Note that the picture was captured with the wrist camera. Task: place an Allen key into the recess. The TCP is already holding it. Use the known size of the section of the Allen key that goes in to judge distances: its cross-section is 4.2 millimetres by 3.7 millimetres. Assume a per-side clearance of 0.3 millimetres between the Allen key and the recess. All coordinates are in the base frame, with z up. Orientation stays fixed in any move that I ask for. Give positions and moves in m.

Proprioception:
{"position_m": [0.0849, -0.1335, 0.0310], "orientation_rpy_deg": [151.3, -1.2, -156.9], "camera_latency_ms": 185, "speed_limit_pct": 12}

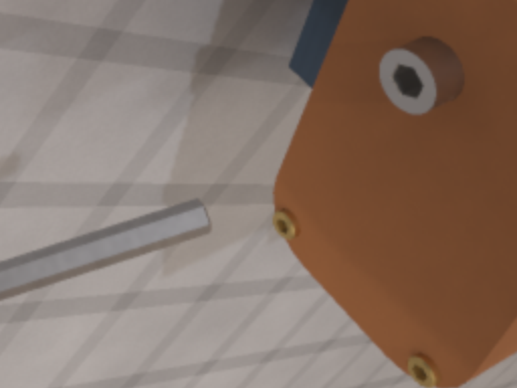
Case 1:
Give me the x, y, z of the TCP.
[0.0849, -0.1335, 0.0310]
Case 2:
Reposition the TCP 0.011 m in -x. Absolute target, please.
[0.0739, -0.1335, 0.0310]
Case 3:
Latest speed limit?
12%
